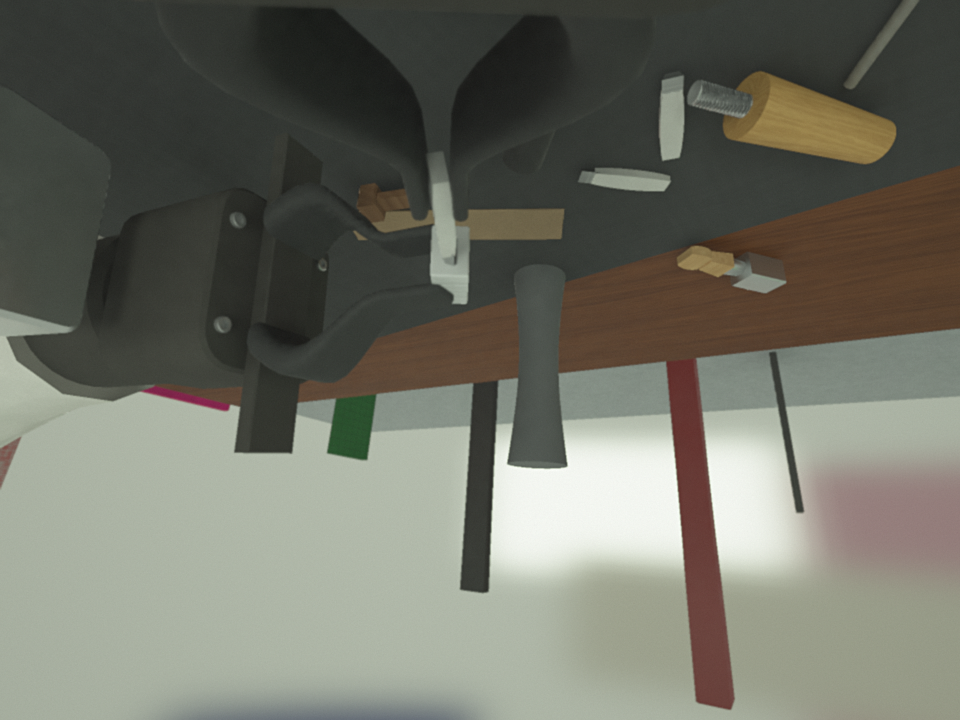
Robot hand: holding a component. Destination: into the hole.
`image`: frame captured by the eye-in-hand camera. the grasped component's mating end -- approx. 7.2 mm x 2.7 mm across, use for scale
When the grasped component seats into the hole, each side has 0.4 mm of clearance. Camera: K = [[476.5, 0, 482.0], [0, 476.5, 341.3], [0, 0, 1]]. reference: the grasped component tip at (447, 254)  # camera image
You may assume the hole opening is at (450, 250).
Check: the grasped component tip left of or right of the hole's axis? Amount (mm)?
0.8 mm left
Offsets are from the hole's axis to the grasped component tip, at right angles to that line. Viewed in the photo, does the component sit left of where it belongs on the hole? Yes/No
Yes
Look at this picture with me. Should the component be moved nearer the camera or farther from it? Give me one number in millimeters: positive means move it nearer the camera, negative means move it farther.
-1.4 mm
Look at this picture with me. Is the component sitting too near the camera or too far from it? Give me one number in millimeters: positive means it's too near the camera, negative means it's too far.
+1.4 mm
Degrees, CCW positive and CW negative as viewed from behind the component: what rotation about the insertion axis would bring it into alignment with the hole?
-12°
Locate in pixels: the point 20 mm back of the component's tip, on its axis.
(443, 219)
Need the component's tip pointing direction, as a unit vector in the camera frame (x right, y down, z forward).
[-0.02, 0.23, 0.97]
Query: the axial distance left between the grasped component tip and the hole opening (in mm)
0.2
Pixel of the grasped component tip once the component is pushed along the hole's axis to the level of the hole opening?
(447, 255)
